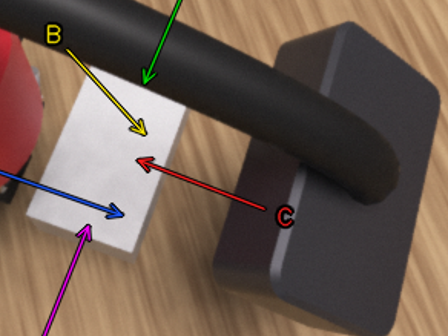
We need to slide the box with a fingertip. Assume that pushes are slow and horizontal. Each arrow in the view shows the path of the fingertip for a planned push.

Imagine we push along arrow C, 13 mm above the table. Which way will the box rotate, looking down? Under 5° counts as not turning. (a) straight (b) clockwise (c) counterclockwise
a

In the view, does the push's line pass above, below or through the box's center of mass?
Through it

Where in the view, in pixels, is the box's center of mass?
[117, 154]

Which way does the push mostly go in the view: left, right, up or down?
left

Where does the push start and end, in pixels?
From [264, 209] to [138, 160]
